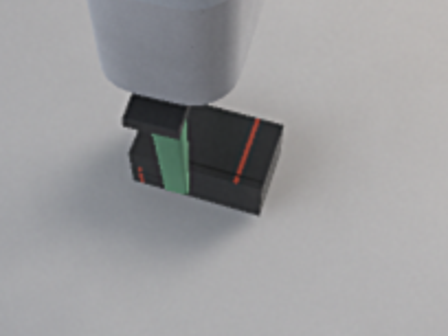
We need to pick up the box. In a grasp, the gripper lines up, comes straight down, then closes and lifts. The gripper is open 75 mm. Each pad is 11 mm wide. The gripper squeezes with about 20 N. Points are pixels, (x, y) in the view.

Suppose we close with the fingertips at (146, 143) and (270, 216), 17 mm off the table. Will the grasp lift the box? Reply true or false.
false
